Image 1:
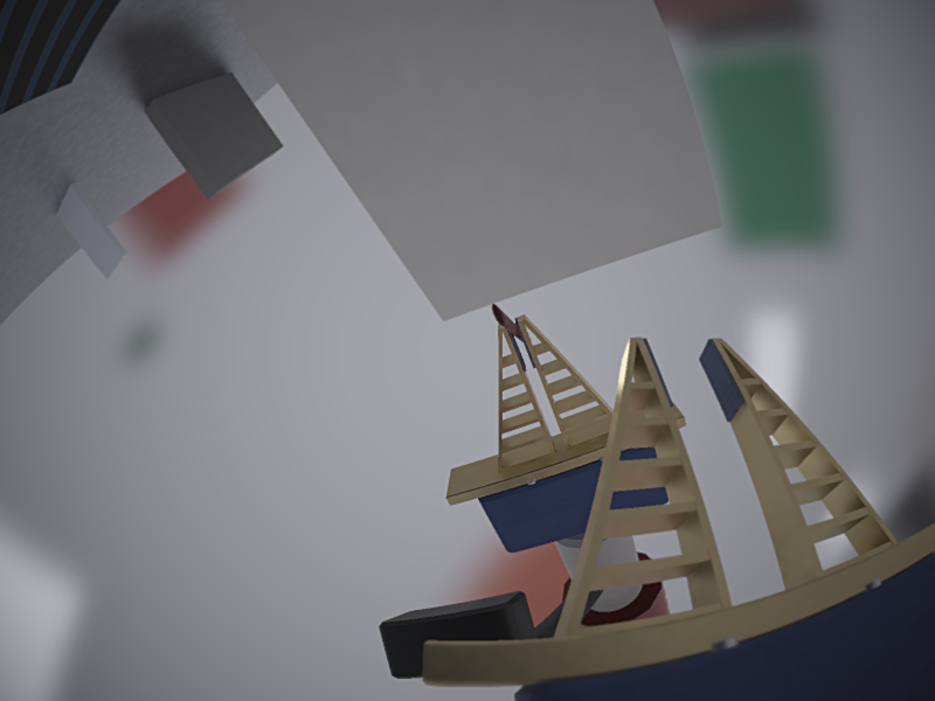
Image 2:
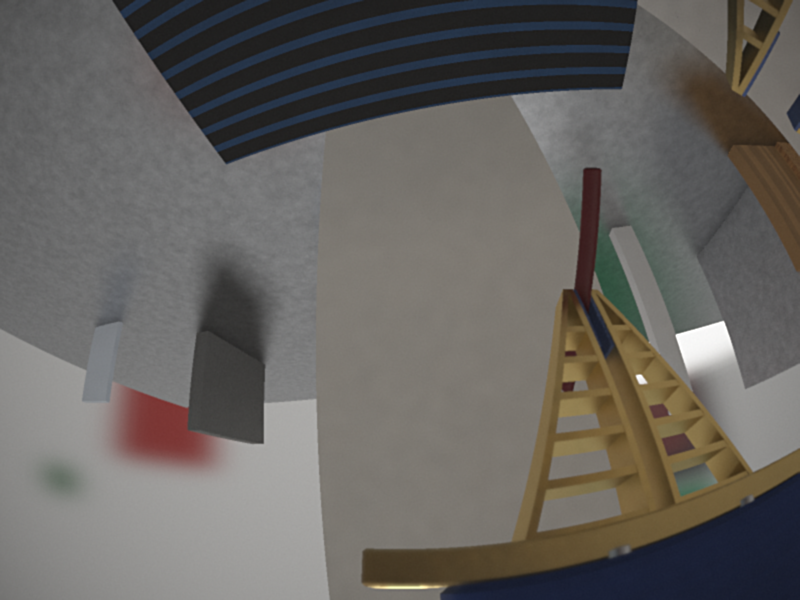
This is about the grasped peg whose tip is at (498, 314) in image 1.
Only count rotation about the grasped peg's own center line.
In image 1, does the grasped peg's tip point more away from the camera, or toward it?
toward
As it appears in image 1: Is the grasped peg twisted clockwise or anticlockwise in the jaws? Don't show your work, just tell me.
anticlockwise
